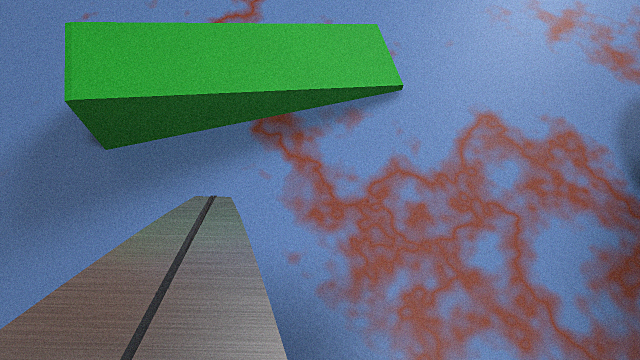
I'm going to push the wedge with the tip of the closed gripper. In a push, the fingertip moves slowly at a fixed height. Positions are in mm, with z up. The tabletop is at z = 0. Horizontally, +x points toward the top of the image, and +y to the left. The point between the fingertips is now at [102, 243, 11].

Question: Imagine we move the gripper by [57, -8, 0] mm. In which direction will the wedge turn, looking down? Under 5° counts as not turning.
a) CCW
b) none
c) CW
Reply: a
